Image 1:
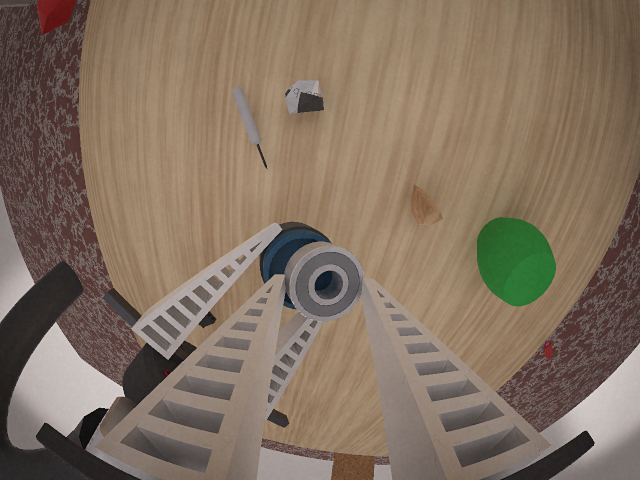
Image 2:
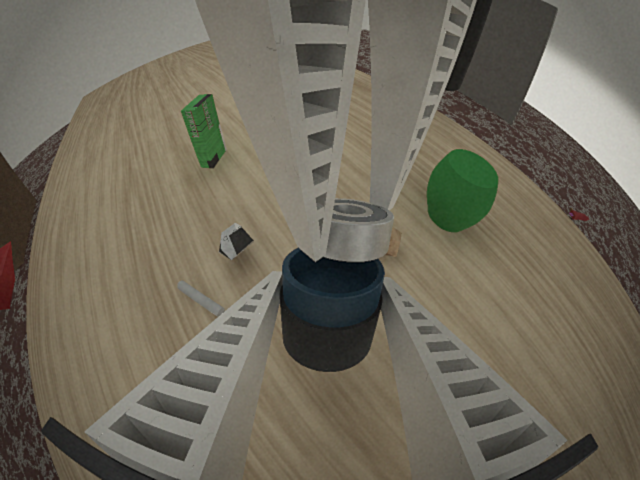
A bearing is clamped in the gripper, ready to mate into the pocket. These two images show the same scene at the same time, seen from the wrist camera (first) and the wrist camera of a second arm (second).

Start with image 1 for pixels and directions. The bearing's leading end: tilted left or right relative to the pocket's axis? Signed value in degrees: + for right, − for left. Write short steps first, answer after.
Leading end at [319, 277]
10 mm back along its center line: [326, 283]
If it were straight, that would be at [325, 284]
The difference has a component of 1.7 px right
At about 2.31 px/mm, that's 1.7 / 2.31 = 0.7 mm
Its tail end leans asin(0.7 / 10) = 4° that way, so its leading end points left
So: -4
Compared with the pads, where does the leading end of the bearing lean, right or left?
Left
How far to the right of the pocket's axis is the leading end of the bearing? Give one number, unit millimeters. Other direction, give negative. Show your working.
Leading end at [319, 277], pocket at [304, 273]
Gap along the axis ≈ 8.2 mm
Pushed straight in, it lands at [315, 272]
Its miss has a component of 11.2 px right
Scale that way ≈ 2.03 px/mm
Offset = 11.2 / 2.03 = 5.5 mm
So: 5.5
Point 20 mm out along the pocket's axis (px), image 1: [313, 287]
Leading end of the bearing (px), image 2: [345, 241]
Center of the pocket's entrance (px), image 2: [333, 264]
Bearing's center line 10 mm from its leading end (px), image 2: [348, 215]
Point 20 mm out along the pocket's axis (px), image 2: [337, 215]
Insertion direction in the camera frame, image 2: [-0.04, 0.89, 0.46]
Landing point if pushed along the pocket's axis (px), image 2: [343, 259]
